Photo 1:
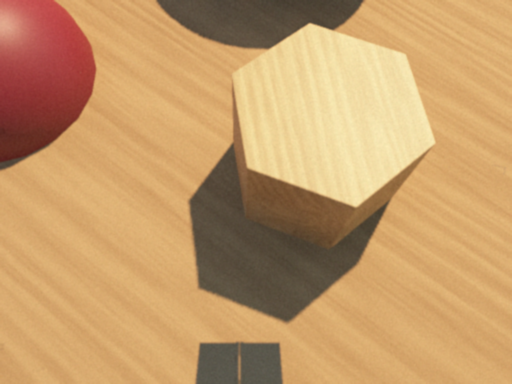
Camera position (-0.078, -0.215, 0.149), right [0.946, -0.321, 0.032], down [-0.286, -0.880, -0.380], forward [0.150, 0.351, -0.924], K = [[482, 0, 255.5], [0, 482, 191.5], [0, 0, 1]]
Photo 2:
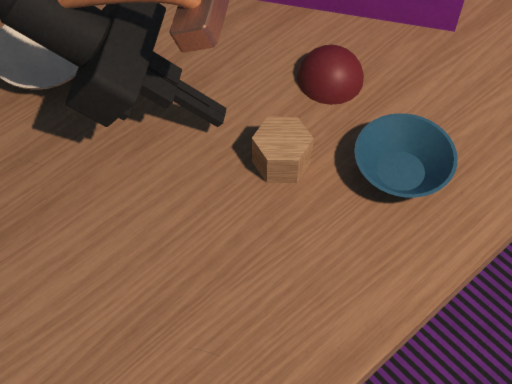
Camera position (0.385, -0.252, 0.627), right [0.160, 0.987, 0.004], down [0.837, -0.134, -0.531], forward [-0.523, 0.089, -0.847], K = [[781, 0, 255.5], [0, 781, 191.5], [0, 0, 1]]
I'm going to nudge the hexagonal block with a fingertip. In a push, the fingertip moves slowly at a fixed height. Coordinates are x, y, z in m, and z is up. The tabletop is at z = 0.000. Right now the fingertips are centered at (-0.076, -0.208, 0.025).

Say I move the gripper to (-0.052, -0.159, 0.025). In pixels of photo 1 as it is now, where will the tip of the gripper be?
(266, 155)

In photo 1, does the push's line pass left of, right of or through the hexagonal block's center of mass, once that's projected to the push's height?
Left of it

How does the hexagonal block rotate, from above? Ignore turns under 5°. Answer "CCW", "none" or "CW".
CW

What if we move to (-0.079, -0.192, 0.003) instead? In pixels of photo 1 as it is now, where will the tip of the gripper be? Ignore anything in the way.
(212, 310)

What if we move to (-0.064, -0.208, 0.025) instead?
(284, 338)
